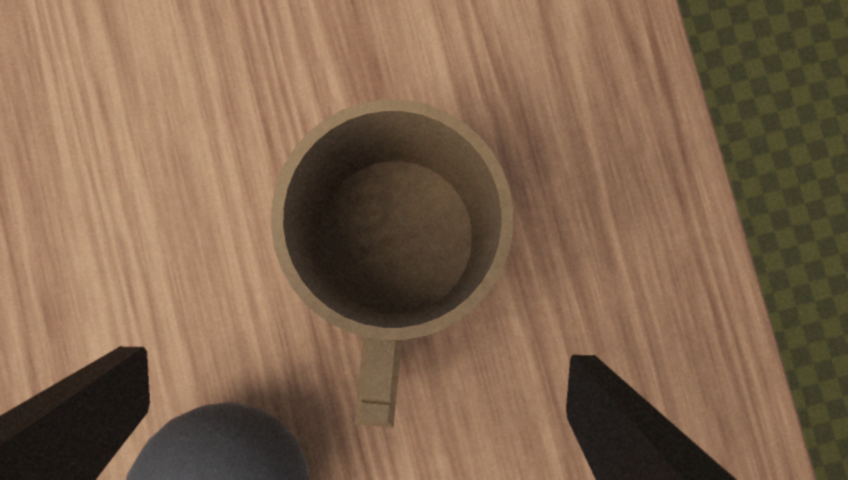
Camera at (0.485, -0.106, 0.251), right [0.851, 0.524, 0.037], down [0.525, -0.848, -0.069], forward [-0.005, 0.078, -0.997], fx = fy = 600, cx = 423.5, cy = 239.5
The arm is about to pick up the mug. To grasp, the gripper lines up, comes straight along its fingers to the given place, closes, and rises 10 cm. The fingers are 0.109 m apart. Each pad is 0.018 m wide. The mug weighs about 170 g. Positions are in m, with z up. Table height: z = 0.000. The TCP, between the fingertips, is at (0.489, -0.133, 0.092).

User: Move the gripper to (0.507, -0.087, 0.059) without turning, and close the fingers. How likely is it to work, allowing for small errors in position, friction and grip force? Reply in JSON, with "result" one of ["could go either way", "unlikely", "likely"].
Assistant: {"result": "unlikely"}
